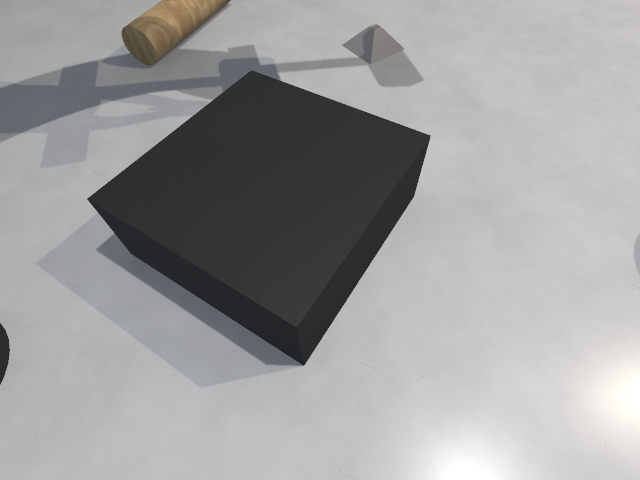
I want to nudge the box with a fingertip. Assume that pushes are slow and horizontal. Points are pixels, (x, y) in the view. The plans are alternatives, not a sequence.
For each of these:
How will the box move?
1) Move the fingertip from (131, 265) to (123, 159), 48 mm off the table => It slides, and turns clockwise by about 25° (seen from above).
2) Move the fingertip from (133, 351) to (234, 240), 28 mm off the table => It slides along with almost no turn.
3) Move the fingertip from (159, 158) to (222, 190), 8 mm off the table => It slides along with almost no turn.
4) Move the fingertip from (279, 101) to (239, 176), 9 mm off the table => It slides, and turns counterclockwise by about 25° (seen from above).
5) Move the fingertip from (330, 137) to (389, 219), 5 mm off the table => It slides, and turns clockwise by about 25° (seen from above).
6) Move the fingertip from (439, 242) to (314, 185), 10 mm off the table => It slides, and turns counterclockwise by about 30° (seen from above).
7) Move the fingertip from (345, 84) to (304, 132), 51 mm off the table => It slides along with almost no turn.
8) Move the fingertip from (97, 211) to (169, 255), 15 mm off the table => It slides, and turns counterclockwise by about 20° (seen from above).
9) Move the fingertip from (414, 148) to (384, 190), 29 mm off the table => It slides, and turns clockwise by about 15° (seen from above).
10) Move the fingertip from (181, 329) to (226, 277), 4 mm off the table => It slides along with almost no turn.
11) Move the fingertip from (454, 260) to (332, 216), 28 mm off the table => It slides along with almost no turn.
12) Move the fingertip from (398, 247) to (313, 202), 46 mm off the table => It slides along with almost no turn.
